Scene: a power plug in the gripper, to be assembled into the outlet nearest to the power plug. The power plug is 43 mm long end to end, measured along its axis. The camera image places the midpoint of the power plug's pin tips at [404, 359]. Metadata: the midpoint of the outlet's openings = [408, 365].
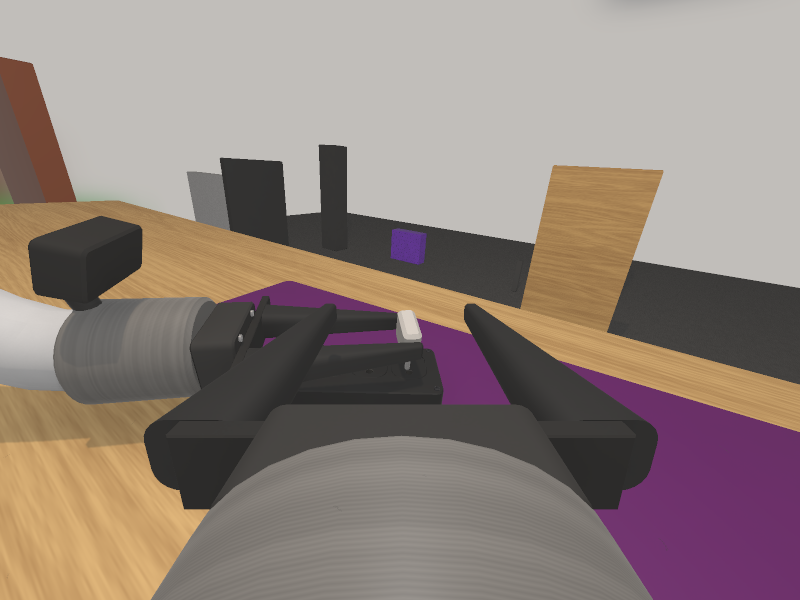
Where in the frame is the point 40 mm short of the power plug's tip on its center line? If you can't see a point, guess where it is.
[409, 324]

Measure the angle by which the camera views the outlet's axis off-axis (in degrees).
56 degrees

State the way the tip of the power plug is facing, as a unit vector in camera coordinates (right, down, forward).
[-0.08, 0.80, 0.60]

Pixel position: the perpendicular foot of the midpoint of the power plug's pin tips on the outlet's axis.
[408, 362]

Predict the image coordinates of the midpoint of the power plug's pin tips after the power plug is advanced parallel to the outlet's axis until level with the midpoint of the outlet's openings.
[404, 362]

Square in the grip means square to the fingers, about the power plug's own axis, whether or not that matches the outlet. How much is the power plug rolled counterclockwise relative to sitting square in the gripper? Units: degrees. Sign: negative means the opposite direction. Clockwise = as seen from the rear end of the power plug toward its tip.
0

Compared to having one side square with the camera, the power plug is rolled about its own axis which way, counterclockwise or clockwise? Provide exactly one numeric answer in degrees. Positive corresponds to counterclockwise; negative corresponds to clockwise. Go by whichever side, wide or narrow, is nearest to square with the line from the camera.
16

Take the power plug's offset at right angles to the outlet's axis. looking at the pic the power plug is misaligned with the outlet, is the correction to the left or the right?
to the right

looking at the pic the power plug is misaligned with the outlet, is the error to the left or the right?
to the left

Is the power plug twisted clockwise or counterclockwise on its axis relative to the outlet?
counterclockwise

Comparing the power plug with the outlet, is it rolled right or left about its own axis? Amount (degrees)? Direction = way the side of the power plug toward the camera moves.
right, 8 degrees

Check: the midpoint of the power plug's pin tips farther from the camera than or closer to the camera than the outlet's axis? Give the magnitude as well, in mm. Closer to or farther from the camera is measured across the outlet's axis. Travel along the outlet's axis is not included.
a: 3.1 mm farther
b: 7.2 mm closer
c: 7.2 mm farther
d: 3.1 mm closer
a

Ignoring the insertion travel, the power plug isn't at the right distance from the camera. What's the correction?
Bring it closer to the camera.

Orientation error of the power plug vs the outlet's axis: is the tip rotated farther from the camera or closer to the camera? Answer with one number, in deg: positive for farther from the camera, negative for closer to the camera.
14

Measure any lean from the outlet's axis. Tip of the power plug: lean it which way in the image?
Right

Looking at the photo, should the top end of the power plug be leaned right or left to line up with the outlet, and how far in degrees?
Left, 2°
